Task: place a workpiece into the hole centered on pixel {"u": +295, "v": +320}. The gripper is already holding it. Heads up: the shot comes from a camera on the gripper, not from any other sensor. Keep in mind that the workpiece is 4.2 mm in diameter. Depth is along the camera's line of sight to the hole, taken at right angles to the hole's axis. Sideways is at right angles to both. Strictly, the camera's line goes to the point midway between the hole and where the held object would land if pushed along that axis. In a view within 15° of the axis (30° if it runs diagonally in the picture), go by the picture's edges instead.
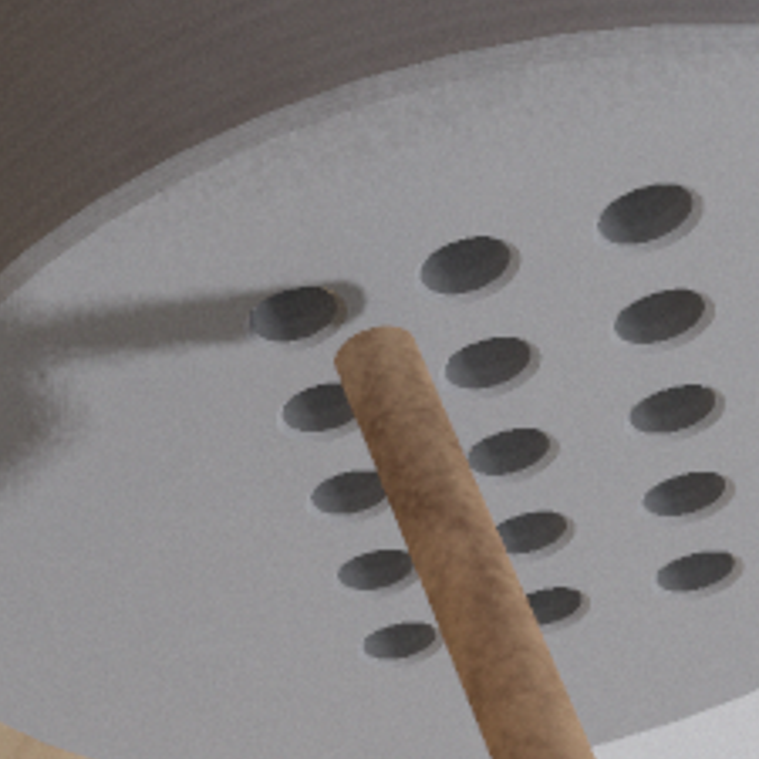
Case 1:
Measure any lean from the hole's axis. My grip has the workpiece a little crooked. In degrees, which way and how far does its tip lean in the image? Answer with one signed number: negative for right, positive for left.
3°
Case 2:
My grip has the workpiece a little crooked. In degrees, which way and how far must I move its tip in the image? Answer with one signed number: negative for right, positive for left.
-3°
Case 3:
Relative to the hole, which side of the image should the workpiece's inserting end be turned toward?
Right
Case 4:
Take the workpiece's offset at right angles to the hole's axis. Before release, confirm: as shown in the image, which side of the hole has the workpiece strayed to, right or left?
Right
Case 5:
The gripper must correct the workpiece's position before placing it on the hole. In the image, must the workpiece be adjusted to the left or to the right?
To the left
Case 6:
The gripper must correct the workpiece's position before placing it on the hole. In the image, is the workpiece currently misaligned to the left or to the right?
To the right
